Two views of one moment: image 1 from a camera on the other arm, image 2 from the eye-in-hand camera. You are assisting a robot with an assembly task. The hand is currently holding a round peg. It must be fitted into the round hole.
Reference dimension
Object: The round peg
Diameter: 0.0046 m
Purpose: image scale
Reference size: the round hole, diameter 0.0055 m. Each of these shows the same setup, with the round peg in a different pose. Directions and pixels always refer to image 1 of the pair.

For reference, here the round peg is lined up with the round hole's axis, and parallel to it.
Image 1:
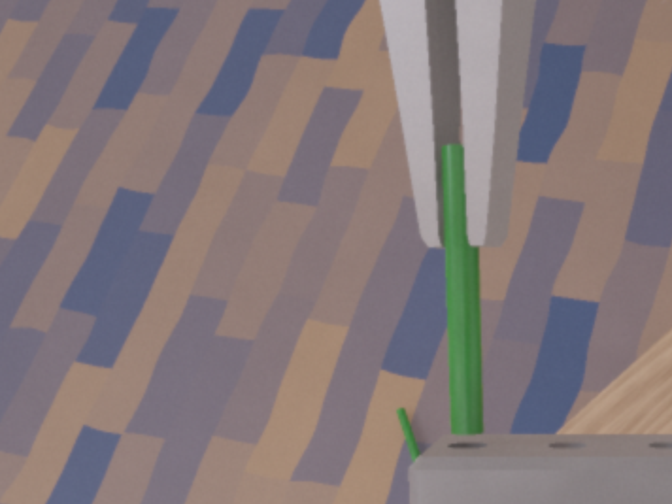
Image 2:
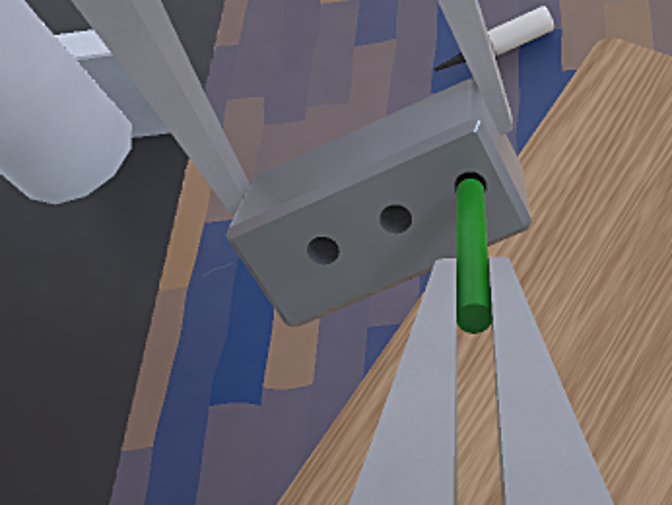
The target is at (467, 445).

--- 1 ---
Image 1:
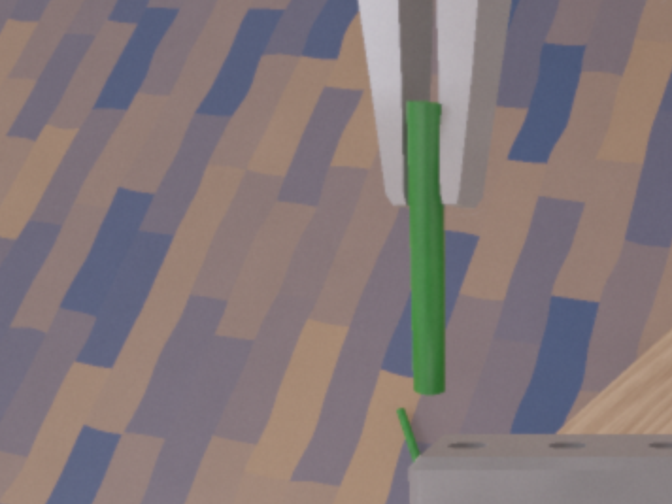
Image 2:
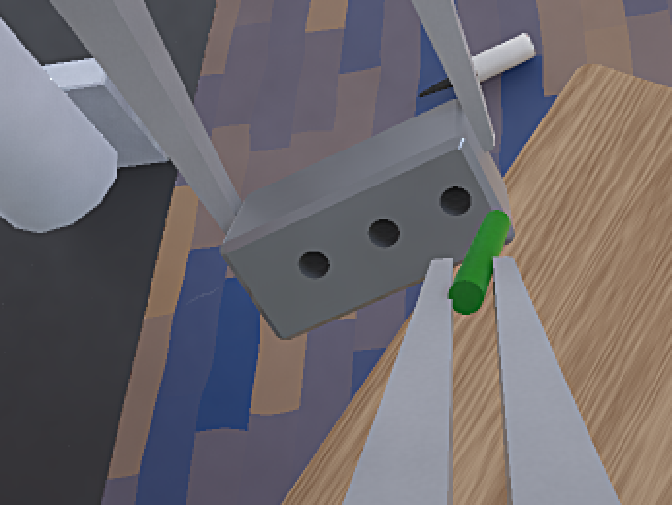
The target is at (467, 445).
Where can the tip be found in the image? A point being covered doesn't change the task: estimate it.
(429, 389)

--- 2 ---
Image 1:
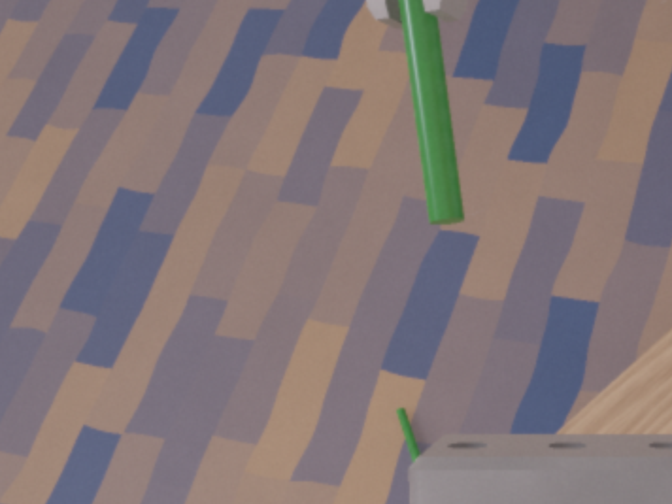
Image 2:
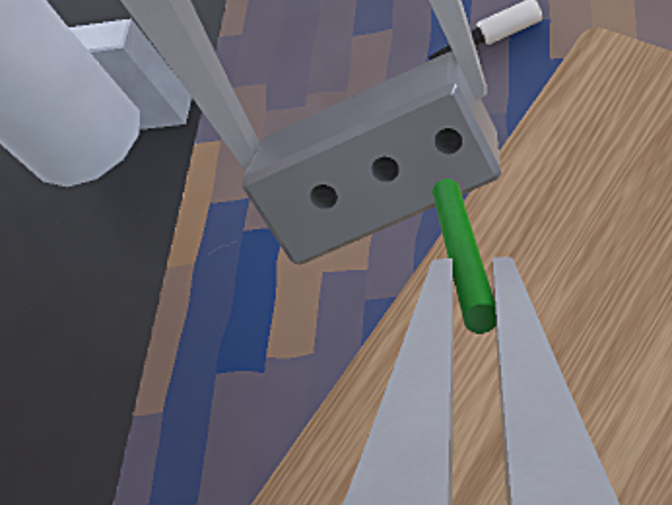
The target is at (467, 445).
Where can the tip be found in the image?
(447, 221)

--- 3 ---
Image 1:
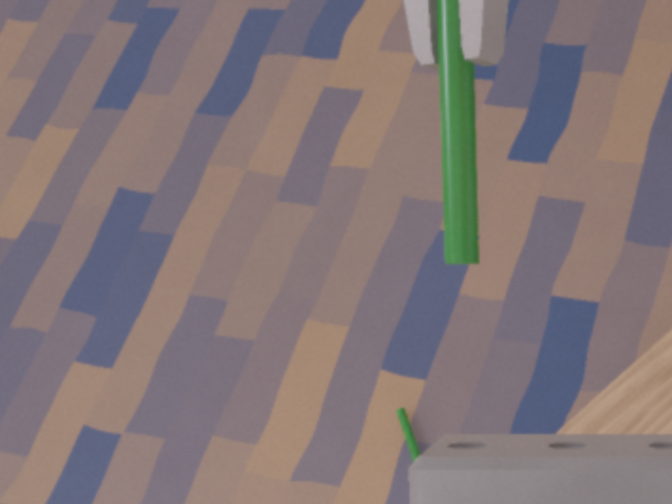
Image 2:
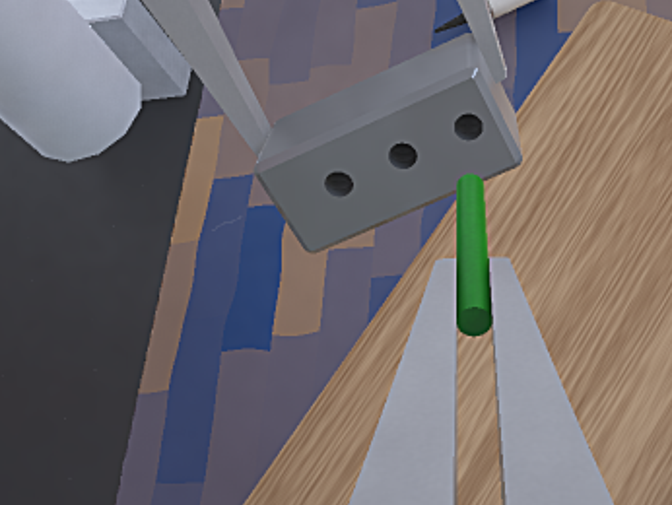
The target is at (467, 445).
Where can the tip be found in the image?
(462, 263)
